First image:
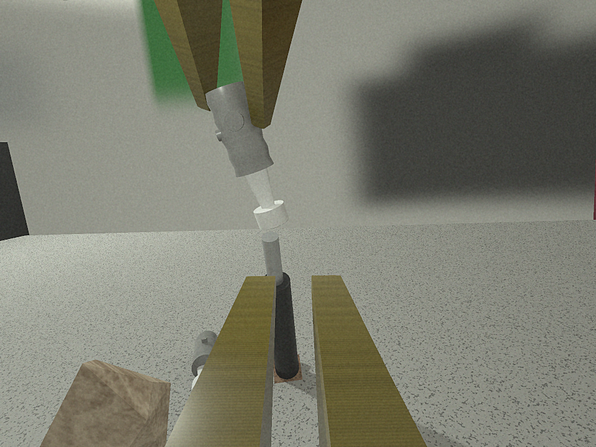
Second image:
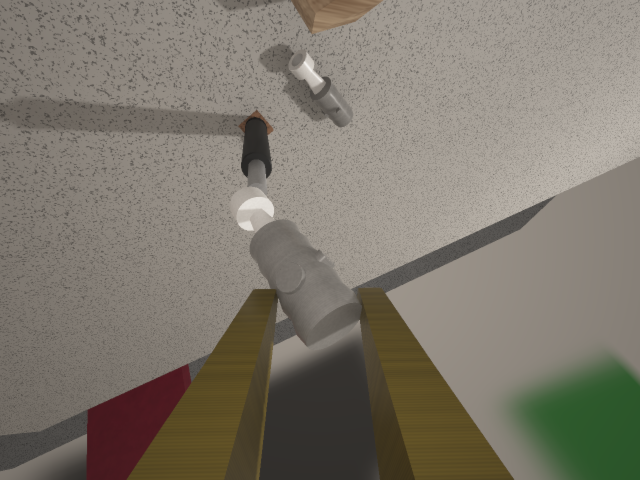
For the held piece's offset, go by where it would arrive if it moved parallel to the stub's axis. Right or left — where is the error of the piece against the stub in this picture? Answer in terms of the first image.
Right

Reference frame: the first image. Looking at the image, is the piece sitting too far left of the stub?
No

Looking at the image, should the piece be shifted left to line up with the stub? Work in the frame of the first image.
Yes

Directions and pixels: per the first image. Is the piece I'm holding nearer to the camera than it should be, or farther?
It's nearer than it should be.

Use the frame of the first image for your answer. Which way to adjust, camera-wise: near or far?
Far.

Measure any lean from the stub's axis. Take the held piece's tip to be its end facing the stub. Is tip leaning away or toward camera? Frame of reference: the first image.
toward

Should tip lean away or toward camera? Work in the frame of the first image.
away

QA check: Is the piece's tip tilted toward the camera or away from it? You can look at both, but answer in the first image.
The tip is tilted 17° toward the camera.

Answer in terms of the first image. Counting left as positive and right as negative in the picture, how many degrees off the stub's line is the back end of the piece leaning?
13°

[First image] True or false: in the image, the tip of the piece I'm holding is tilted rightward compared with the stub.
True

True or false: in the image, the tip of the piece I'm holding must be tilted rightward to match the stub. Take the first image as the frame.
False
